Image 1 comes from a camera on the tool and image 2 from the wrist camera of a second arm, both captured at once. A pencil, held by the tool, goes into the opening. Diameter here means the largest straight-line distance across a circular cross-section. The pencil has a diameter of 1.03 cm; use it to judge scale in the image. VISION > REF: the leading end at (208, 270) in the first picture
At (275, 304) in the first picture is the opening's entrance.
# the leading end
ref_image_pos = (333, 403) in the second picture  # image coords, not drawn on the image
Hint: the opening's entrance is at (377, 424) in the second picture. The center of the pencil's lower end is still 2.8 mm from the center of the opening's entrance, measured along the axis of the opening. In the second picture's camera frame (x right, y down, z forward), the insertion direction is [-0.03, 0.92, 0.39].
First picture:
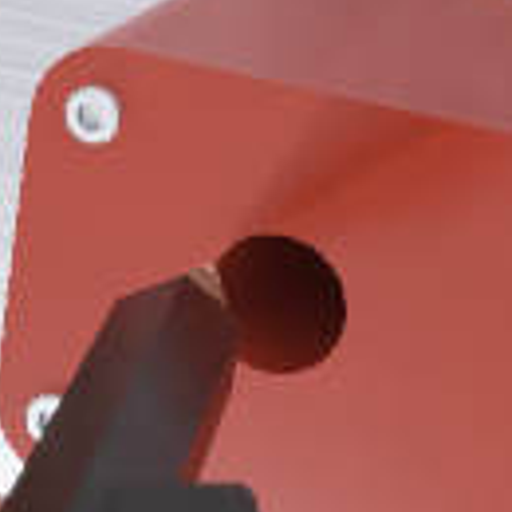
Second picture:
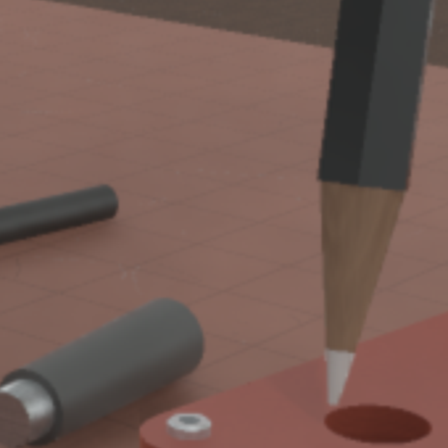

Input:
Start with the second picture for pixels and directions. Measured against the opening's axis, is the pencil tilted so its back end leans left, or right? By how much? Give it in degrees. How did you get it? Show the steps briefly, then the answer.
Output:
Leading end at (333, 403)
30 mm back along its center line: (373, 110)
If it were straight, that would be at (353, 115)
The difference has a component of 18.3 px right
At about 10.16 px/mm, that's 18.3 / 10.16 = 1.8 mm
Its back end leans asin(1.8 / 30) = 3° that way, so its leading end points left
=> right, 3°

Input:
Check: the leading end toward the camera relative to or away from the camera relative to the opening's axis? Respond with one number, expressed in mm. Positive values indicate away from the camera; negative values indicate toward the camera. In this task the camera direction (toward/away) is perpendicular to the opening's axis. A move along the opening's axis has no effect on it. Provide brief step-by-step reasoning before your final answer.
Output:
The second picture: leading end at (333, 403), opening at (377, 424)
The first picture: leading end at (208, 270), opening at (275, 304)
Let g be the gap along the axis, d the offset away from the second picture's camera, and s the offset to the right in the second picture
s ≈ -4.8 mm
In the second picture it looks 1.7 mm out along the axis: 0.93 g + 0.36 d = 1.7
In the first picture it looks 2.1 mm out along the axis: 0.41 g - 0.87 d + 0.26 s = 2.1
Solving: g = 2.8 mm, d = -2.5 mm
=> -2.5

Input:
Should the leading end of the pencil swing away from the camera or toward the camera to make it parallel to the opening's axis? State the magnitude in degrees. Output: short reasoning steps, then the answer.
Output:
If it were straight, the pencil would be seen about 69° from end-on
It's seen about 82° from end-on
Its back end leans 82 - 69 = 13° away from the camera, so its leading end points toward the camera
=> away, 13°
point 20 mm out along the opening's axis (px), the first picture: (189, 380)
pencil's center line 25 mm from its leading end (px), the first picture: (170, 353)
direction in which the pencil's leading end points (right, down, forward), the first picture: [0.18, -0.26, 0.95]
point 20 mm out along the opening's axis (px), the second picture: (392, 239)
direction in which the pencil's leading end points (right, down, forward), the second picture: [-0.12, 0.98, 0.18]
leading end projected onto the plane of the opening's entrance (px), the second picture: (331, 429)
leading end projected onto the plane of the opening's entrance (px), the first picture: (220, 261)
